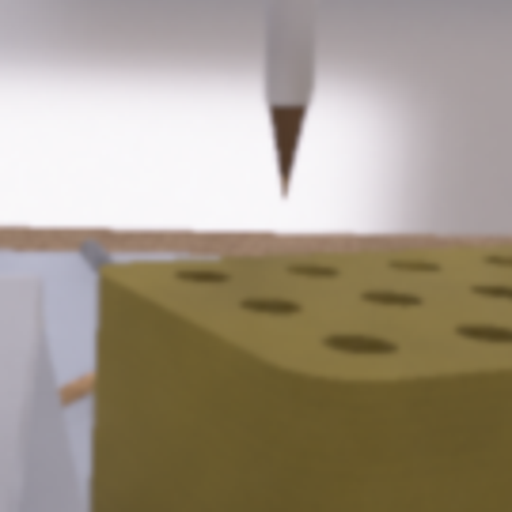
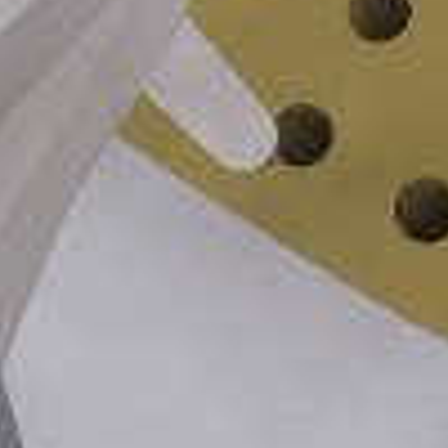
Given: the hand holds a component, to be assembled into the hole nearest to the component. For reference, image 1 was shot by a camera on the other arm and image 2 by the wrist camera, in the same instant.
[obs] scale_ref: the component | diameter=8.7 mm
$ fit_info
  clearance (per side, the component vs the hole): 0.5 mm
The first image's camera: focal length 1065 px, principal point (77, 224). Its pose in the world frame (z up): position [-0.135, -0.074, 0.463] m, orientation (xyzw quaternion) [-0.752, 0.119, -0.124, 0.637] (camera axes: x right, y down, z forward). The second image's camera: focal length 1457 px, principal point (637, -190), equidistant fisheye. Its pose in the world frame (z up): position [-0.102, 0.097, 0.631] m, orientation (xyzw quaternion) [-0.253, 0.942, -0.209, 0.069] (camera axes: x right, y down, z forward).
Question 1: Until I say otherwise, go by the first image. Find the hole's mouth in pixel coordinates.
(312, 270)
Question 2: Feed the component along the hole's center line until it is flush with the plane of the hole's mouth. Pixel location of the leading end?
(280, 264)
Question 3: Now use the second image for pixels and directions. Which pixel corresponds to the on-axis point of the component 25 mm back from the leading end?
(230, 123)
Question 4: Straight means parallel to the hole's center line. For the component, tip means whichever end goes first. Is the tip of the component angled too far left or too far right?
Too far left
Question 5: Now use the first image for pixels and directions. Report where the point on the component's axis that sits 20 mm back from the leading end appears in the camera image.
(288, 89)
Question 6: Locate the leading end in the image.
(284, 200)
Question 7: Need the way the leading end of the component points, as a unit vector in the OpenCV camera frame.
[0.00, 0.98, 0.21]
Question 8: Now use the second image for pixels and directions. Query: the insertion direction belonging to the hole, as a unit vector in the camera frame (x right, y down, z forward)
[0.02, 0.43, 0.90]
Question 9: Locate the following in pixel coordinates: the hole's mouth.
(301, 135)
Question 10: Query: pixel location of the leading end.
(271, 165)
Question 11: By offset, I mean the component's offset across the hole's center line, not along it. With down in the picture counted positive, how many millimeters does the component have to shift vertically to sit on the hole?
-7 mm
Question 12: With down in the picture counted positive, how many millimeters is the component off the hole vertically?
7 mm
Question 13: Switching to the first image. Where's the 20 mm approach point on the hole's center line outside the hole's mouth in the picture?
(320, 158)
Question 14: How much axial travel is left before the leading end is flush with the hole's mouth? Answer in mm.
12 mm
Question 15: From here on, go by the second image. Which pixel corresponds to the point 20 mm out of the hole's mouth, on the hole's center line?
(265, 101)
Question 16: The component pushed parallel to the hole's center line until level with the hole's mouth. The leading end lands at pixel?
(292, 181)
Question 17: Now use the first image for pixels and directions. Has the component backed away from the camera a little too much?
Yes
